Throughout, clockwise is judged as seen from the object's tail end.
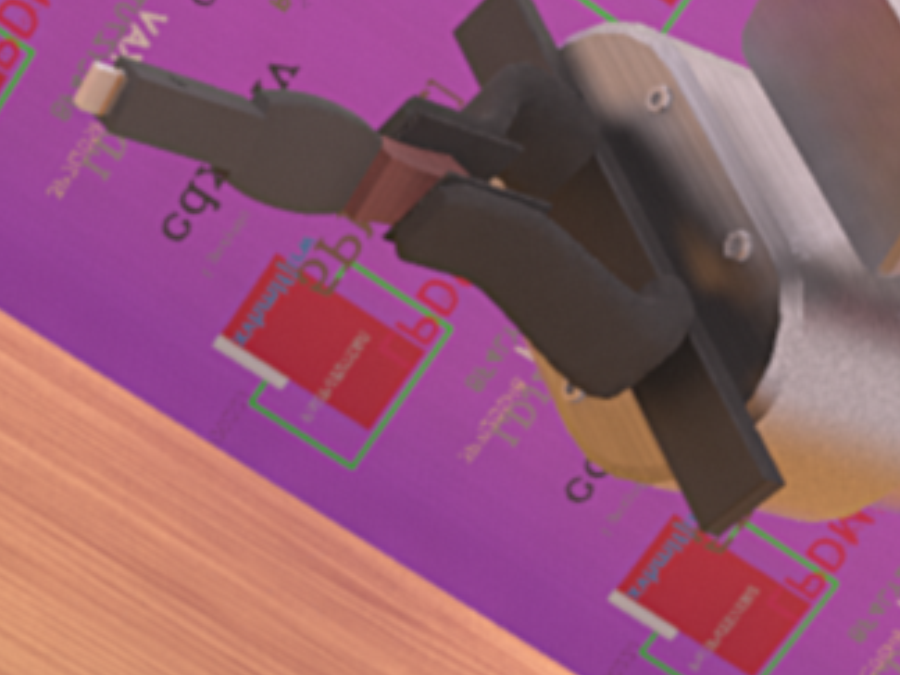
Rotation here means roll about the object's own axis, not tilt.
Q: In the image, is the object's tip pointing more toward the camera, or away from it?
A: Toward

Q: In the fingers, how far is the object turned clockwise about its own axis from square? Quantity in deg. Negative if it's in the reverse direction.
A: 17

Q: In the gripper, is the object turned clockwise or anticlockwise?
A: Clockwise
